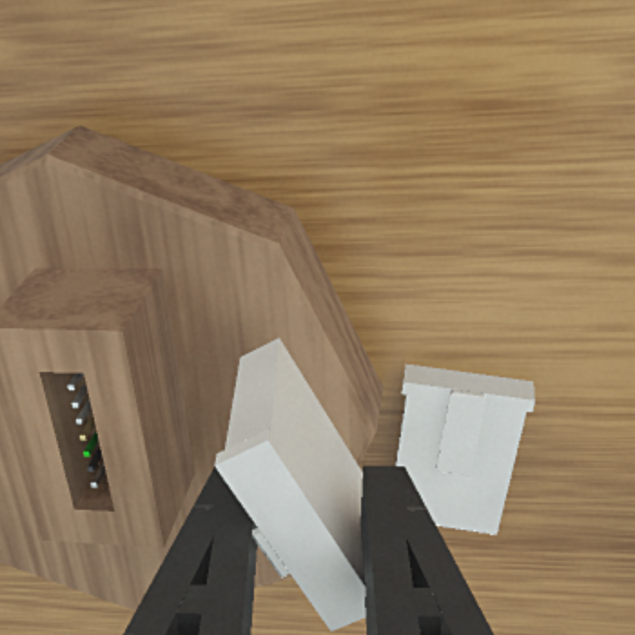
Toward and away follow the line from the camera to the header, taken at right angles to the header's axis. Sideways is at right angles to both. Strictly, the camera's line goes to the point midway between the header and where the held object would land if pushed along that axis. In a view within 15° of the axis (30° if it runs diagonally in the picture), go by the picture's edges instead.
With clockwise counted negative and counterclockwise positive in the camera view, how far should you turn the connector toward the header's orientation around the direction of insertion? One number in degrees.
-25.8°
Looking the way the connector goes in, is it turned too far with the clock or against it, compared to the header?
Against it
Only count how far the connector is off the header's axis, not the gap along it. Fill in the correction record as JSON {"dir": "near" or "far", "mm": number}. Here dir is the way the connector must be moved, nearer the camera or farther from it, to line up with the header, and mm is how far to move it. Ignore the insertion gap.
{"dir": "far", "mm": 18.4}
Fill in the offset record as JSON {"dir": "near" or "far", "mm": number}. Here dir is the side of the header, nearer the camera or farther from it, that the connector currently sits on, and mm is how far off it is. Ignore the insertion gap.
{"dir": "near", "mm": 18.4}
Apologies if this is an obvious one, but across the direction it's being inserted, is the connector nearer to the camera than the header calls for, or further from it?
nearer
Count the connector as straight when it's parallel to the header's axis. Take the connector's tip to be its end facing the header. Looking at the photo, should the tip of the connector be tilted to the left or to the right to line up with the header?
To the right.
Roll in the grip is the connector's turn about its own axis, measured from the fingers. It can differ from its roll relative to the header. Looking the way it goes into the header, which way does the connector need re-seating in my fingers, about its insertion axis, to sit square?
Clockwise
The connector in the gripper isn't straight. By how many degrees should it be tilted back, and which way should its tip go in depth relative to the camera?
8.3°, tip toward the camera
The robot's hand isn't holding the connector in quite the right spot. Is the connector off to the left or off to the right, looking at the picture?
It's off to the right.
